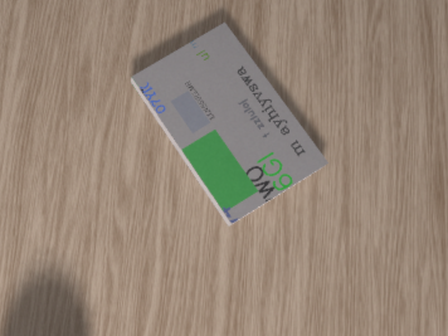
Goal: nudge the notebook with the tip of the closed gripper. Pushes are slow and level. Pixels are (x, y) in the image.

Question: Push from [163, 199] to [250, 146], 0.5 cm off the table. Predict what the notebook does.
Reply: It slides, and turns counterclockwise by about 30° (seen from above).
